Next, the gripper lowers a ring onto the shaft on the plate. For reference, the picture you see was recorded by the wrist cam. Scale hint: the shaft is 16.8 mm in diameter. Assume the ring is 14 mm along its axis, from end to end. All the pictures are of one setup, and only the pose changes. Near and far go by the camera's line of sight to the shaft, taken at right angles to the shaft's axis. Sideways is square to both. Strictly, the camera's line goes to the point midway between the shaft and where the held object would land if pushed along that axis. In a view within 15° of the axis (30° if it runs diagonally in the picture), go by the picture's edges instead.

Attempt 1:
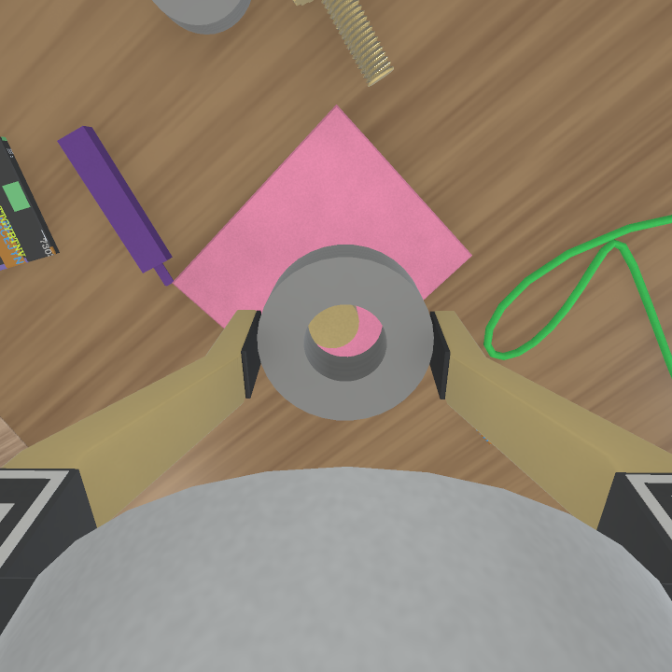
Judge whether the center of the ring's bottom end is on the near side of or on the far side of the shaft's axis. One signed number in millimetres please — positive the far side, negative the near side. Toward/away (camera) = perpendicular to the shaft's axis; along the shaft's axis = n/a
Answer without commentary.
-8.8

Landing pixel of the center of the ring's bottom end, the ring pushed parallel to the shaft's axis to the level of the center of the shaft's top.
(341, 294)

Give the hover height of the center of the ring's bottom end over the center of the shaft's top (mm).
28.1 mm

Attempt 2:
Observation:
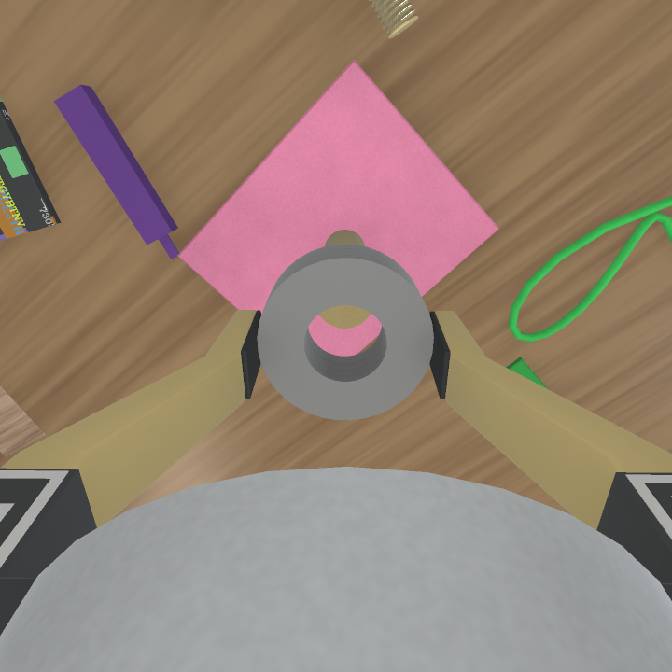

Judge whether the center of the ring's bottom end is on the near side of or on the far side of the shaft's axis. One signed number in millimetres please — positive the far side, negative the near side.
-0.1

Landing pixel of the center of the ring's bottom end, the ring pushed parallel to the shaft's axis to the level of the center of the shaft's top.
(344, 300)

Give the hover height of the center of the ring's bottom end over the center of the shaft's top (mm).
17.5 mm

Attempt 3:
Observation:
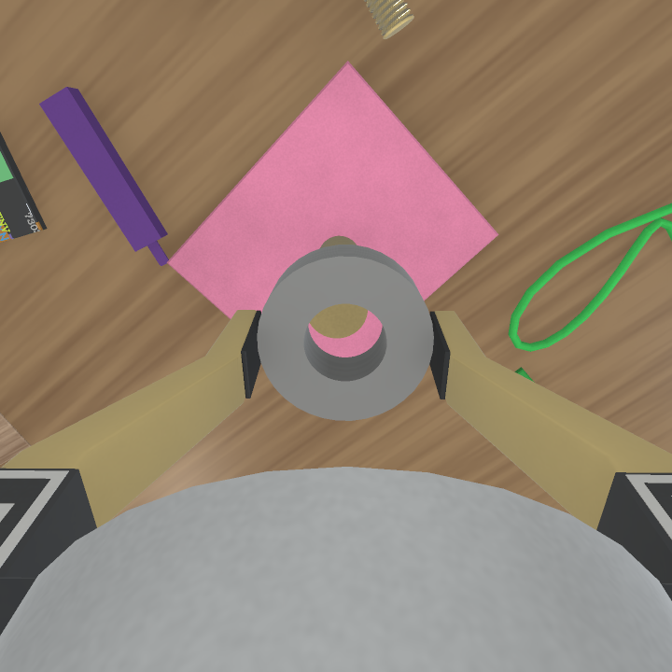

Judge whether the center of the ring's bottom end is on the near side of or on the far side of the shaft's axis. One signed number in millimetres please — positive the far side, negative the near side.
0.2

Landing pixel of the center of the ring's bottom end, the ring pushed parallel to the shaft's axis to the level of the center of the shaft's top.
(345, 310)

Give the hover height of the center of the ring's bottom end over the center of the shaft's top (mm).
10.3 mm

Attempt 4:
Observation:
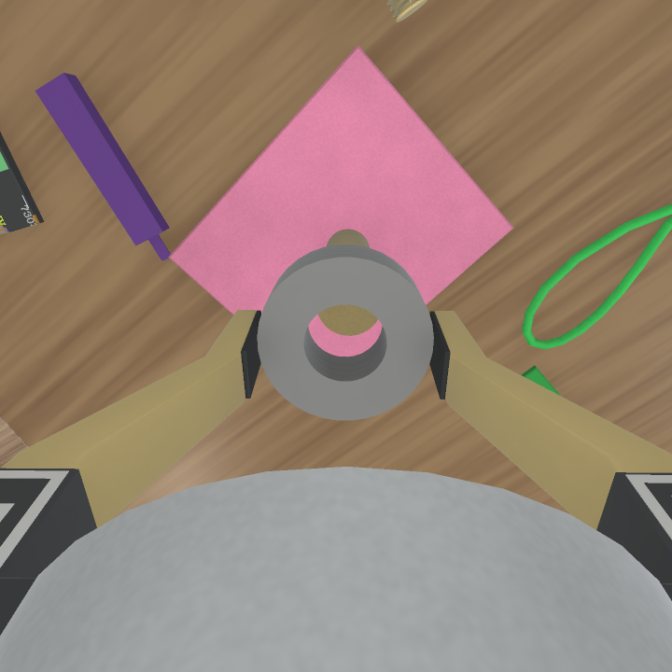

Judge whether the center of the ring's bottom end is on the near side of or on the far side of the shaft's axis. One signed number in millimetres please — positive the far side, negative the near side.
3.3

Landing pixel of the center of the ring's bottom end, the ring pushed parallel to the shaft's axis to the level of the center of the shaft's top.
(345, 317)

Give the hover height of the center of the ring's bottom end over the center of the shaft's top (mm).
3.9 mm

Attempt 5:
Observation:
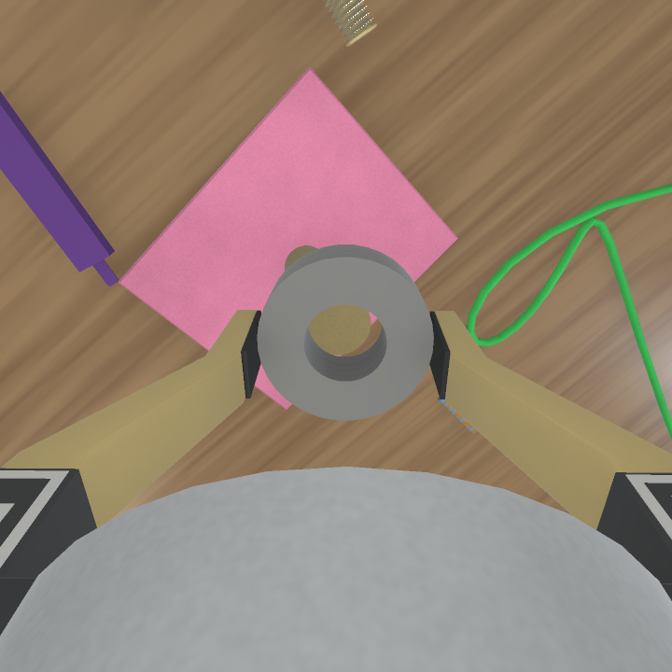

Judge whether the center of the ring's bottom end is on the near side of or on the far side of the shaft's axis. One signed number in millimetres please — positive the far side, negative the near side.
-2.4

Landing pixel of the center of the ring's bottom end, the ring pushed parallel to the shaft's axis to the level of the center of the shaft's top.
(340, 315)

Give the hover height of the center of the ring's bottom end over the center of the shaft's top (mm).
5.7 mm

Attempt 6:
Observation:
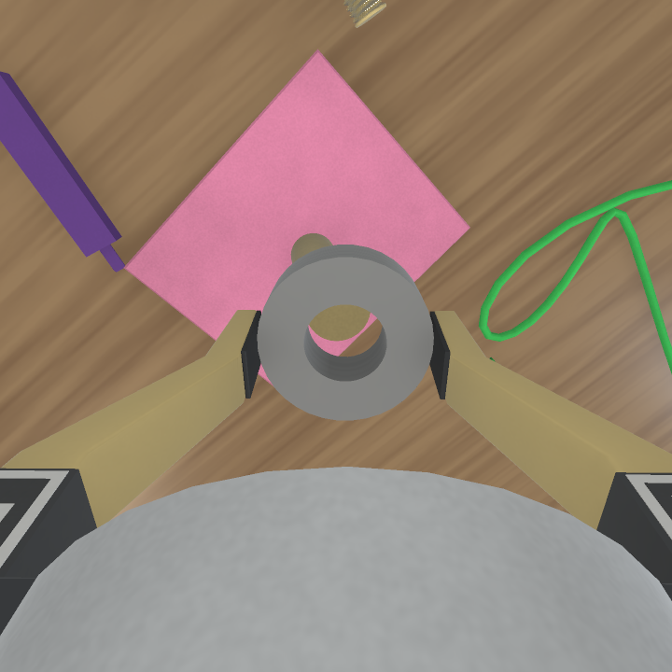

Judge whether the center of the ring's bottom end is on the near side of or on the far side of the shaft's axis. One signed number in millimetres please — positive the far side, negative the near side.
2.4

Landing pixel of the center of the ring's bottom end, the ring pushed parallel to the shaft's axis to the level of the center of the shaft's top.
(343, 318)

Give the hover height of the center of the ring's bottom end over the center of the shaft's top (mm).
3.6 mm

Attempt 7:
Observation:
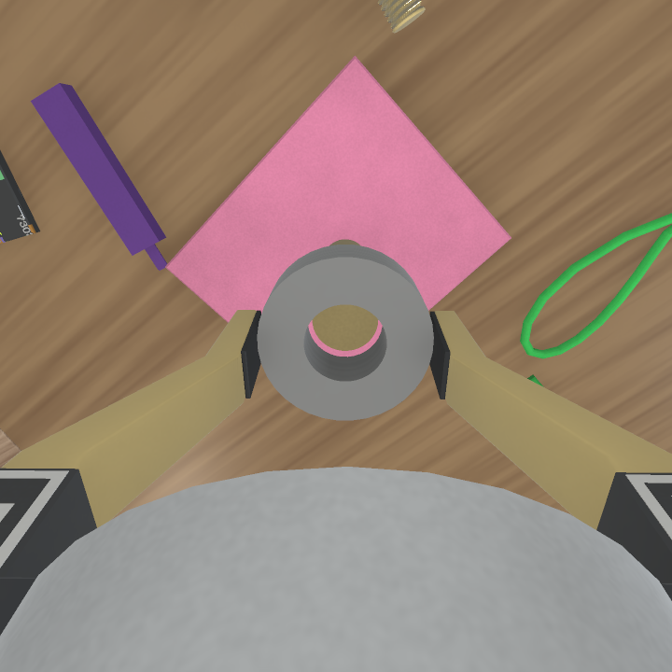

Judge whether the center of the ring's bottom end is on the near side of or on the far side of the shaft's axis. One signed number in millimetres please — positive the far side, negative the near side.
0.0

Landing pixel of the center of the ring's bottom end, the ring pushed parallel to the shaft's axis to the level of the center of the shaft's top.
(345, 320)

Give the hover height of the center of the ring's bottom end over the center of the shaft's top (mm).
1.7 mm

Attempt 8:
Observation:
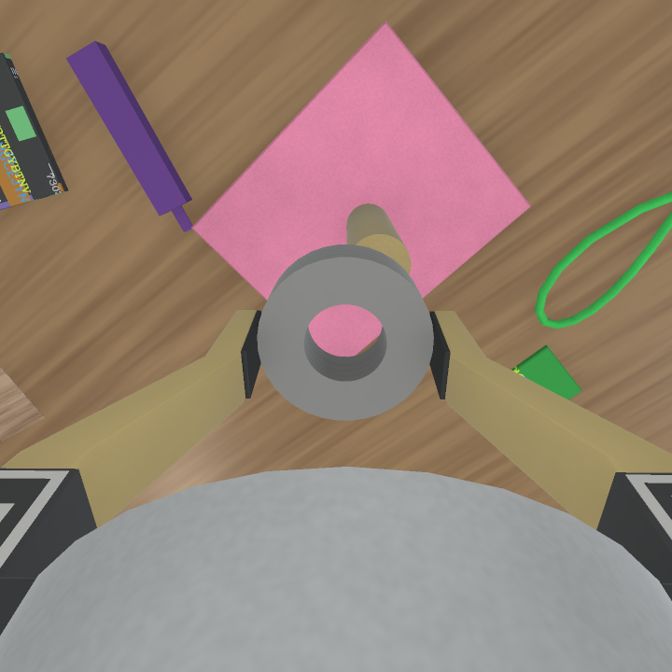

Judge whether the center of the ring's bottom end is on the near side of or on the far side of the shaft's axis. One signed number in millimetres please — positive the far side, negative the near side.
10.6

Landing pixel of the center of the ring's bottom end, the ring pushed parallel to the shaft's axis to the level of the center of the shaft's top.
(345, 308)

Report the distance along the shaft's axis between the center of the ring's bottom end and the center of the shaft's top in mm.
Can't tell exactly when looking along the axis: roughly 4 to 18 mm. A side view would help.
